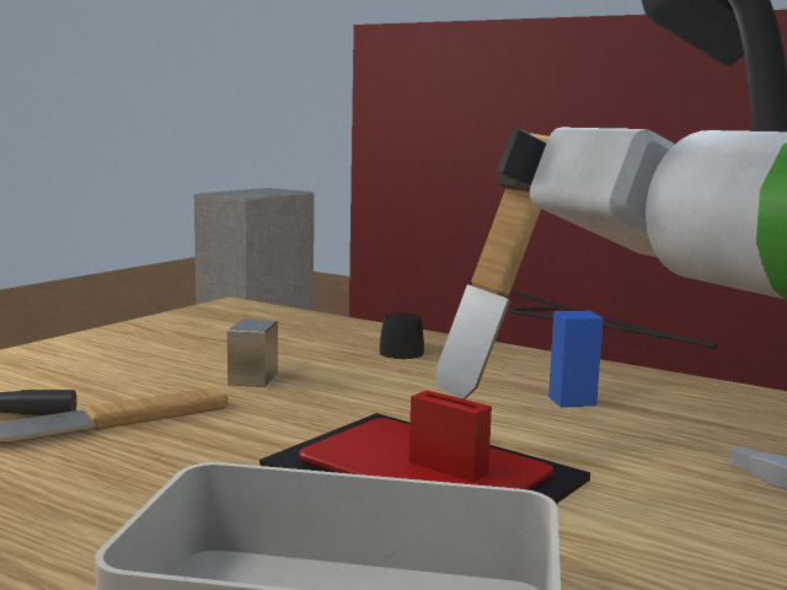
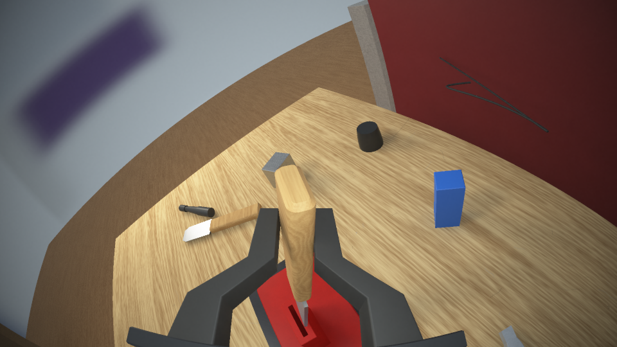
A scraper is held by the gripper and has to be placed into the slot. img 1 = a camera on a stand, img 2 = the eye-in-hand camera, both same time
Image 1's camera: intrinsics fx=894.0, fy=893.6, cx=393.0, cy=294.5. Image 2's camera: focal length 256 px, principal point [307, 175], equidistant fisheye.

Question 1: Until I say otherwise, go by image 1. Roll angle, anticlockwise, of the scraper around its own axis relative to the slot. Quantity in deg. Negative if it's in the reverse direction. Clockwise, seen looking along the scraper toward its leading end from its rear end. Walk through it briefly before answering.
Across its leading end, its midline runs from [438, 387] to [463, 399]
Matched to the slot, that would run from [436, 387] to [465, 399]
So it's rolled about 10° clockwise
Answer: -10
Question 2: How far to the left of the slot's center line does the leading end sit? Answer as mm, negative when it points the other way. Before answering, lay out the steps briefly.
Leading end at [450, 393], slot at [450, 400]
Gap along the axis ≈ 1.8 mm
Pushed straight in, it lands at [450, 396]
Its miss has a component of 0.3 px to the left
Scale that way ≈ 1.99 px/mm
Offset = 0.3 / 1.99 = 0.2 mm
Answer: 0.2
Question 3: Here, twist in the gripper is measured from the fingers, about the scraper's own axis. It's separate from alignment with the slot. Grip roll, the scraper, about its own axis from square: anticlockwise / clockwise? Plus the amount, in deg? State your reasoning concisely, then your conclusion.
Across its leading end, its midline runs from [438, 387] to [463, 399]
Square in the fingers, that would run from [442, 388] to [459, 398]
So it's rolled about 17° anticlockwise
Answer: Anticlockwise, 17 degrees
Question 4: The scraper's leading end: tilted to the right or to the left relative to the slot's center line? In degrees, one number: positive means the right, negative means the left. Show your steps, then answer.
Leading end at [450, 393]
50 mm back along its center line: [485, 300]
If it were straight, that would be at [454, 296]
The difference has a component of 31.0 px to the right
At about 2.0 px/mm, that's 31.0 / 2.0 = 15.5 mm
Its rear end leans asin(15.5 / 50) = 18° that way, so its leading end points to the left
Answer: -18
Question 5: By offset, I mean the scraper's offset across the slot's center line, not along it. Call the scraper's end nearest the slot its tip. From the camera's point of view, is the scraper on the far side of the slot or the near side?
The far side
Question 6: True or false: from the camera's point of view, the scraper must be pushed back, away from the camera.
False
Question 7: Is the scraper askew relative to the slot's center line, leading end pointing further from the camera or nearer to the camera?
Nearer
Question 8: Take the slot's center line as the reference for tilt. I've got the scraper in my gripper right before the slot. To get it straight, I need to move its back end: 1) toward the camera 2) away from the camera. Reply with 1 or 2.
1
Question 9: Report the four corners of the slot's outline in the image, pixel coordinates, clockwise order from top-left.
[424, 395], [429, 393], [478, 406], [473, 408]
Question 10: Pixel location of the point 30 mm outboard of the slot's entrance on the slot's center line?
[453, 342]
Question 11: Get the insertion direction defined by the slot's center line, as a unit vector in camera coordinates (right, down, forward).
[-0.03, 0.98, 0.20]
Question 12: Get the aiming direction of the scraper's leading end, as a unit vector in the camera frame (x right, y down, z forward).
[-0.35, 0.94, 0.02]
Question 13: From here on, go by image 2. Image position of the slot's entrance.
[297, 320]
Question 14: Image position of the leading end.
[300, 312]
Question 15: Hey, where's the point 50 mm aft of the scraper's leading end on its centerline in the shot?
[299, 289]
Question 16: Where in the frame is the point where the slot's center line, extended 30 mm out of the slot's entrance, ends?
[280, 310]
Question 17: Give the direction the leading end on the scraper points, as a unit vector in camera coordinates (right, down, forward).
[-0.01, 0.74, 0.67]
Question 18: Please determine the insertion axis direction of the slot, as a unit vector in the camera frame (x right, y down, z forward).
[0.36, 0.68, 0.64]
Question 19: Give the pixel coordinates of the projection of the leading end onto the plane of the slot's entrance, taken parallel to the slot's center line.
[301, 313]
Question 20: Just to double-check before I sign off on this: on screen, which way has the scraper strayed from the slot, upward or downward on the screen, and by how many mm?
Upward, 5.6 mm
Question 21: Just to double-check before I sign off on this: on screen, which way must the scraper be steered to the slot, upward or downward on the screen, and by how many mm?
Downward, 5.6 mm
